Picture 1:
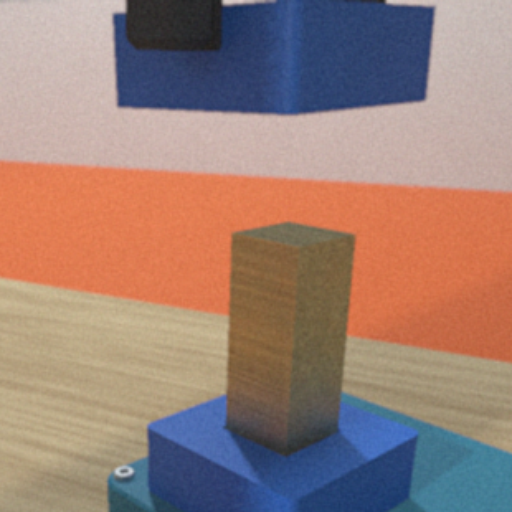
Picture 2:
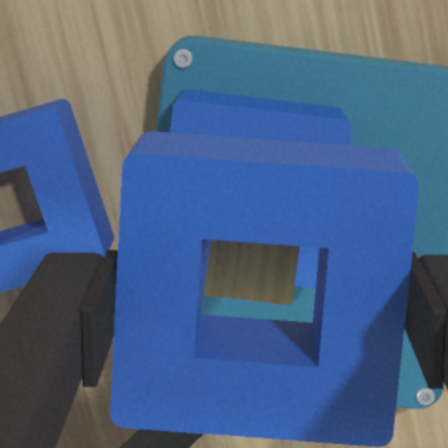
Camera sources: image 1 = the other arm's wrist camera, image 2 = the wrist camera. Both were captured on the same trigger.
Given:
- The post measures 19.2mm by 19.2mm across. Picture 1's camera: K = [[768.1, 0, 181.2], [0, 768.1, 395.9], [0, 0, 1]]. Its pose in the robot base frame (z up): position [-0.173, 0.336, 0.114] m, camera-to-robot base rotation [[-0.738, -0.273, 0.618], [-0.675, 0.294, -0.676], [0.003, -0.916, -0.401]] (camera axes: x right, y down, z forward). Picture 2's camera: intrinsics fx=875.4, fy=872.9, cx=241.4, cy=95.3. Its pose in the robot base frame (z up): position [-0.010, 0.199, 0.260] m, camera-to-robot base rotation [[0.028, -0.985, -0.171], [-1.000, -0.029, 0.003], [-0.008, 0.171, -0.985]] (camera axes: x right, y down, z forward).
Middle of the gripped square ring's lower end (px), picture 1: [271, 104]
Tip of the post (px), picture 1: [293, 233]
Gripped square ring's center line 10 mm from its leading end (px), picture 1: [272, 52]
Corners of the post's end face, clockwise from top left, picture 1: [231, 232], [288, 221], [356, 234], [299, 247]
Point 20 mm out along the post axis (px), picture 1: [299, 137]
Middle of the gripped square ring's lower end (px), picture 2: [261, 265]
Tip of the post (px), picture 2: [253, 258]
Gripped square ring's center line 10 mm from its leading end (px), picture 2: [260, 285]
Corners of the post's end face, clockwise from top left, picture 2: [214, 210], [303, 221], [291, 305], [203, 295]
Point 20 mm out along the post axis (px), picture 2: [253, 295]
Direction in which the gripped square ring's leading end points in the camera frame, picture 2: [0.03, -0.16, 0.99]
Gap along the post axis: 26 mm
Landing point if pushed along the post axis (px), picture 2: [259, 221]
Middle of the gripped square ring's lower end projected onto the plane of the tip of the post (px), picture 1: [265, 227]

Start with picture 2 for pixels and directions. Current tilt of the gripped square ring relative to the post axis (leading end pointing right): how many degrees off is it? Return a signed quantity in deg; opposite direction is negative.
1

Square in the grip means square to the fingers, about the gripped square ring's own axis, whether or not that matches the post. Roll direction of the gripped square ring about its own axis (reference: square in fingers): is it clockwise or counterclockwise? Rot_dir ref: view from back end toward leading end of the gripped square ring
Clockwise

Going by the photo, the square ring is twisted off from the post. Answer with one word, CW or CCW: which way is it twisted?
CCW

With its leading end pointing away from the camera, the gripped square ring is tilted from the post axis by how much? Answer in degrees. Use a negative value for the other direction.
1

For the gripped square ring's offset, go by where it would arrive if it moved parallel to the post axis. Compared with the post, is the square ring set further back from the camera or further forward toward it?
Further forward

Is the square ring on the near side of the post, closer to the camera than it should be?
Yes

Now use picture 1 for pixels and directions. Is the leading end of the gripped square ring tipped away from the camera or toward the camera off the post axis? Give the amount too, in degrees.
0°
